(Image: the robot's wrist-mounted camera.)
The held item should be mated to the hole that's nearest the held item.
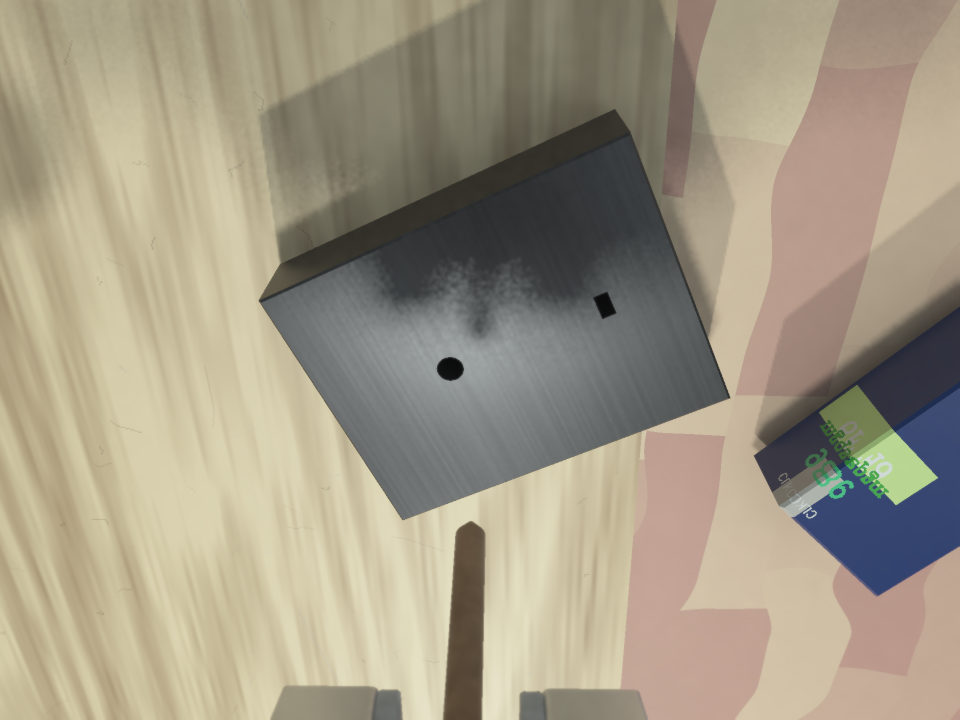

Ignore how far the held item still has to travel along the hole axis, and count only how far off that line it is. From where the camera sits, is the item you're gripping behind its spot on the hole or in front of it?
Behind
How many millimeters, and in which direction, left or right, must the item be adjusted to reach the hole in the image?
4 mm, left
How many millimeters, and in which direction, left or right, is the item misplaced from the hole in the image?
4 mm, right
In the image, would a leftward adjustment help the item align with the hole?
Yes
